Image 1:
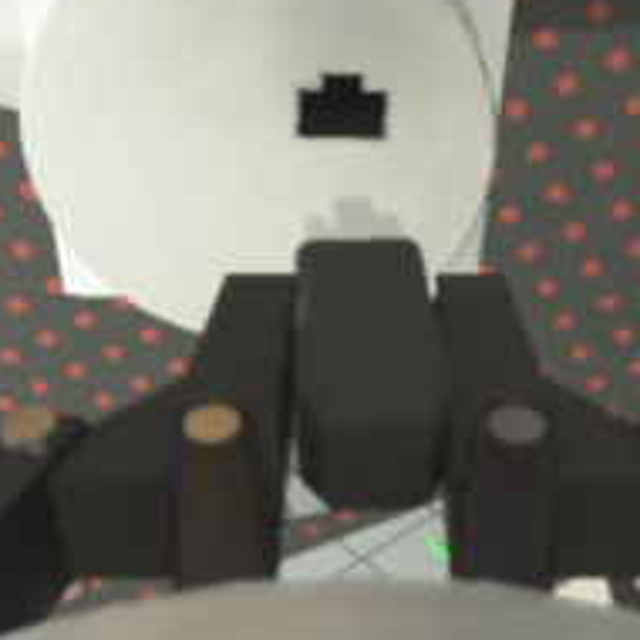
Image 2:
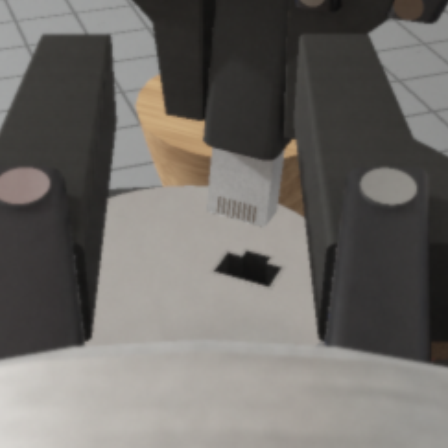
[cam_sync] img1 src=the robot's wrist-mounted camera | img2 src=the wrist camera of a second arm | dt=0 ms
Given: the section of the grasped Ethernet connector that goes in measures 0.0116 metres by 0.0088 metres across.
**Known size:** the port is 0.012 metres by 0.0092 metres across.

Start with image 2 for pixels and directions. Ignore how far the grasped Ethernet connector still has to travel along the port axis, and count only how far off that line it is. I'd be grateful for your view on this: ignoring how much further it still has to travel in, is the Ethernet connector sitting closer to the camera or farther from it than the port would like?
closer
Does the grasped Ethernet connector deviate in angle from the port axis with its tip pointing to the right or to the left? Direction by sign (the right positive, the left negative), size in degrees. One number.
-4
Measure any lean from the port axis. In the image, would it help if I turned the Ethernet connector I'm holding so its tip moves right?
Yes
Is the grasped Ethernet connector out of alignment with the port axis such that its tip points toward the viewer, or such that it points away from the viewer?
toward
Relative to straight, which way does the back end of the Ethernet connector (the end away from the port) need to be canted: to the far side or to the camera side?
Camera side
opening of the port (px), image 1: (341, 114)
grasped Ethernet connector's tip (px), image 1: (351, 237)
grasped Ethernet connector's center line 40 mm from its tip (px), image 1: (372, 417)
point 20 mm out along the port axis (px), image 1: (342, 185)
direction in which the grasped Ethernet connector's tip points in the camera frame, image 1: [-0.06, -0.52, 0.85]
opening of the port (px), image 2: (247, 269)
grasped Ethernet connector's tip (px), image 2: (241, 212)
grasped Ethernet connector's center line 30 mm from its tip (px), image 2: (258, 63)
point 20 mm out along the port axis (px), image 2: (250, 186)
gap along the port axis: 19.3 mm
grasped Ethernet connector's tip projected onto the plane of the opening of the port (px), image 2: (239, 293)
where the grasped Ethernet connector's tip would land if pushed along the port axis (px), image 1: (350, 165)
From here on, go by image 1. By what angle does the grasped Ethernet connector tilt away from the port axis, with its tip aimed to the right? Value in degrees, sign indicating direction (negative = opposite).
-2
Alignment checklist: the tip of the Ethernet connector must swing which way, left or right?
right
